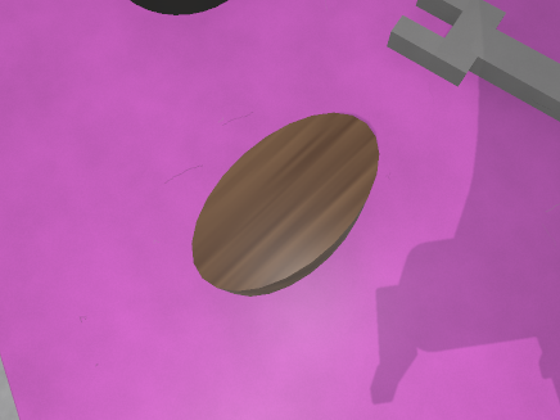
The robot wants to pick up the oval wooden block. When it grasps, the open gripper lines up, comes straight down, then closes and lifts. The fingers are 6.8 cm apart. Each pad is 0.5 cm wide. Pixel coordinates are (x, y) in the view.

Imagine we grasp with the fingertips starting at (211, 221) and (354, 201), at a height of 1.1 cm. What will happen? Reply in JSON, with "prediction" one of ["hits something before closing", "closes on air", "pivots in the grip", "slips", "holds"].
{"prediction": "hits something before closing"}
